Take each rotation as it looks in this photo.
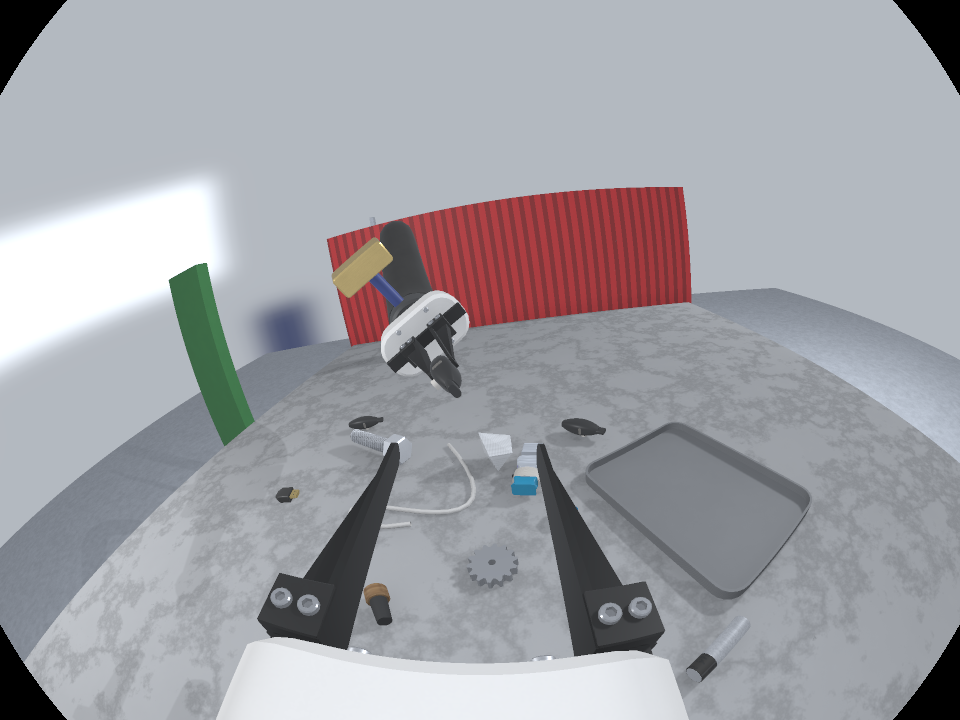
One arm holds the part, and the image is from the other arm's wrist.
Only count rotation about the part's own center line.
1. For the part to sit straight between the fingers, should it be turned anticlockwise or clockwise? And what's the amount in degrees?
clockwise, 2 deg
